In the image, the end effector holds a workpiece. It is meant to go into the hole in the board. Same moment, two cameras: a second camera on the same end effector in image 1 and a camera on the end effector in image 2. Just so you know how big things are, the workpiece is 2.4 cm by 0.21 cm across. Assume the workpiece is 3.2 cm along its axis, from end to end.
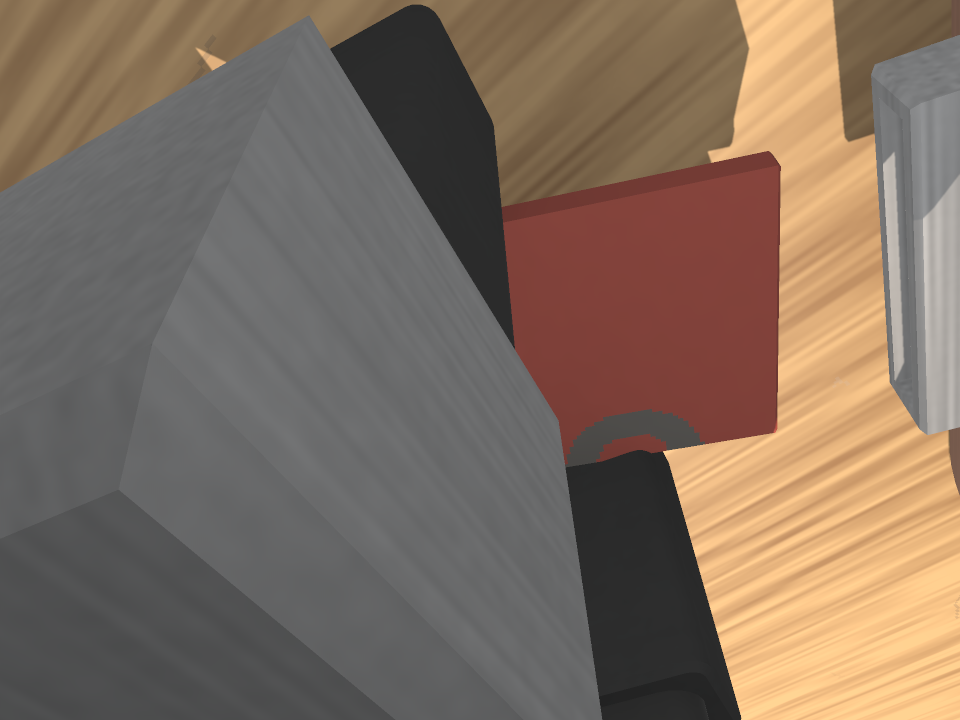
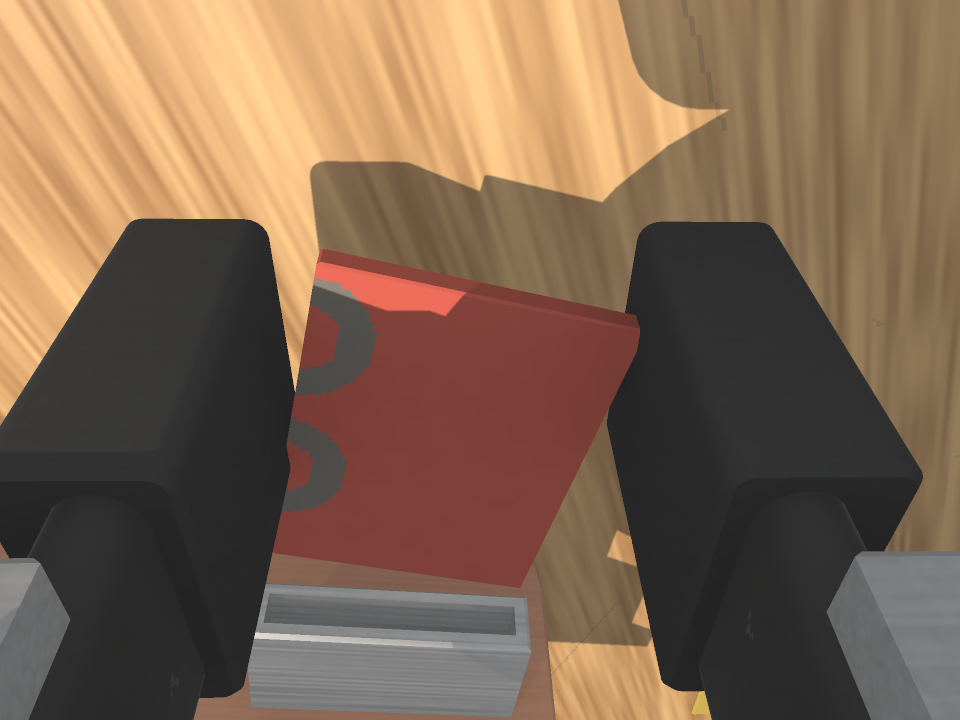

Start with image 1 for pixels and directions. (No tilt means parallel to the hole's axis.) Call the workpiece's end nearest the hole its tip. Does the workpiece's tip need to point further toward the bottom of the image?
No

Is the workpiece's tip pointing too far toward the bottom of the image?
Yes

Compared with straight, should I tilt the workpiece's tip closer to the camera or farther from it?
Closer to the camera.
